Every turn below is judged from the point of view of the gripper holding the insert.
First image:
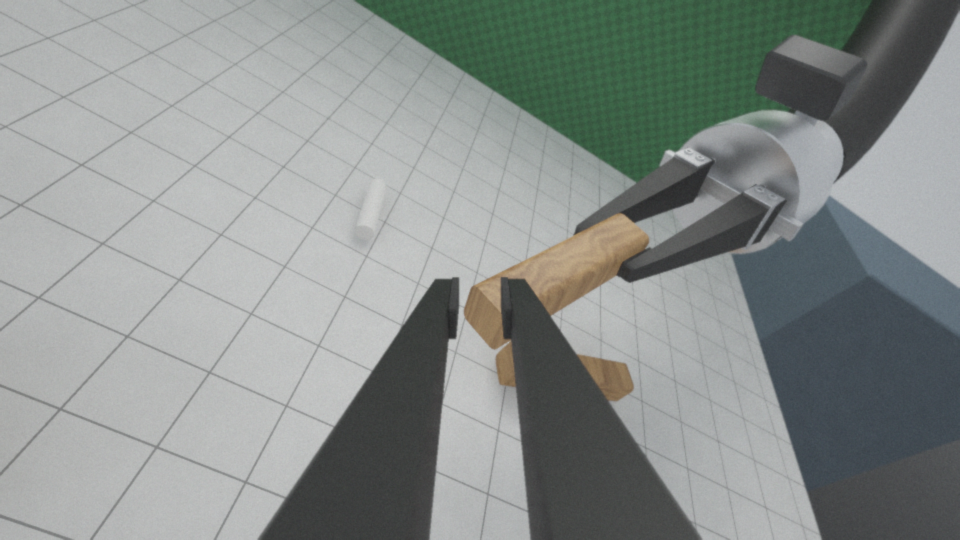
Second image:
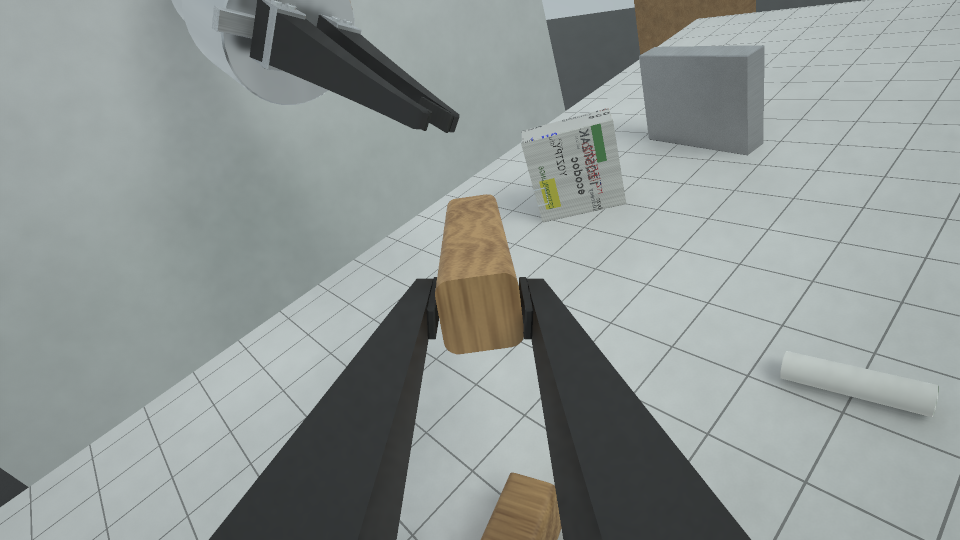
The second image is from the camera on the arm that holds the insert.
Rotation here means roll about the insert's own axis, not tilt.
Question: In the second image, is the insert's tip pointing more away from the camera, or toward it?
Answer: away

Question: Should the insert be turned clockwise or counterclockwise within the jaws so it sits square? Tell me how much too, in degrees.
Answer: clockwise, 8°

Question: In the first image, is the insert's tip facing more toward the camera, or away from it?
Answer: toward
